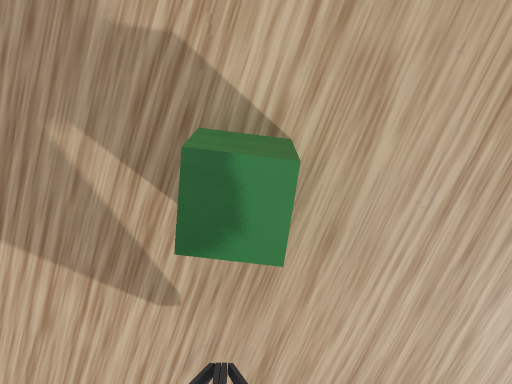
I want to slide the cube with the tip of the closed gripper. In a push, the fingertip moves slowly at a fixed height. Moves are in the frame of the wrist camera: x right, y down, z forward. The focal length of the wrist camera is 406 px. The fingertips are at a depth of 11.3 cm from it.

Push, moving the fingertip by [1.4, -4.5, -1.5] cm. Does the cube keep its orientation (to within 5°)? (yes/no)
no

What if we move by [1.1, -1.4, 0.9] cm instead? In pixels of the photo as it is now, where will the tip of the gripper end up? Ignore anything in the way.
[261, 307]
